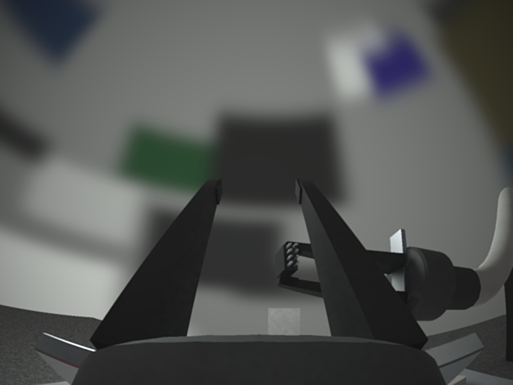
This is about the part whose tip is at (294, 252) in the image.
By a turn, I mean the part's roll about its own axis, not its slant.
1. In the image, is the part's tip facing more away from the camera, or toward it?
Toward
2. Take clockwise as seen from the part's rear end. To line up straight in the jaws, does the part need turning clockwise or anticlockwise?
Anticlockwise
